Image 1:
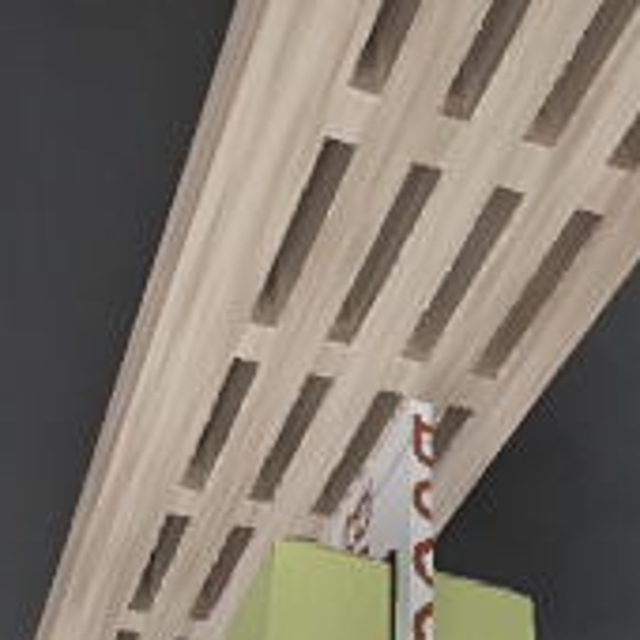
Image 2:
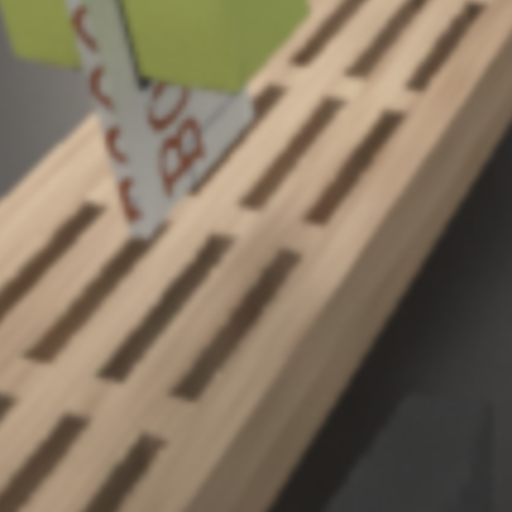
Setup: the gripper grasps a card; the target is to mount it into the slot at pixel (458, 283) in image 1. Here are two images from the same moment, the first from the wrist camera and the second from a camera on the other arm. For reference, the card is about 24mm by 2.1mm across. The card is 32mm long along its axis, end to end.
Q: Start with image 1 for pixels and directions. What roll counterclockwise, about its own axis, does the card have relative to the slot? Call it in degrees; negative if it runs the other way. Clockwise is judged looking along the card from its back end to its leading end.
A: 0
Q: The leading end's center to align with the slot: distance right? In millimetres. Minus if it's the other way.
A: 10.1
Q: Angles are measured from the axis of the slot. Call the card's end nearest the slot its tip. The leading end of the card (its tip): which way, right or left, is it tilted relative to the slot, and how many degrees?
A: Right, 4°
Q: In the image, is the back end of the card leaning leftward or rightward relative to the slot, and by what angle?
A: Leftward, 4°
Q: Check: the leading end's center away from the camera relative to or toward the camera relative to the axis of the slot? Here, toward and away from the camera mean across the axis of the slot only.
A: Away
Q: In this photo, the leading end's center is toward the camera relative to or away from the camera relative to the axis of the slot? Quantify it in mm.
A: Away, 16.9 mm
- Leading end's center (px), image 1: (378, 469)
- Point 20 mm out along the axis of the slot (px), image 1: (477, 435)
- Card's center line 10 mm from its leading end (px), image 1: (376, 544)
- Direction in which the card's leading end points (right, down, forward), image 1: [0.02, -0.77, 0.63]
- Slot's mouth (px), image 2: (294, 149)
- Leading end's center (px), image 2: (195, 174)
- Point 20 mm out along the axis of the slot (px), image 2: (281, 17)
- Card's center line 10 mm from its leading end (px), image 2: (179, 101)
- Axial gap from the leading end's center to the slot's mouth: 9.9 mm
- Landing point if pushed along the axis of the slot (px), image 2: (206, 240)
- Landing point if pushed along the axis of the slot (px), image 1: (374, 400)
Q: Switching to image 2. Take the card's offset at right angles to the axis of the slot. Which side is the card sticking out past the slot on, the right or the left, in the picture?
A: left
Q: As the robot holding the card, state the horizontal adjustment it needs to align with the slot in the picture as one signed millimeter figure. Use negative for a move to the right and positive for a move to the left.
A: -11.8 mm
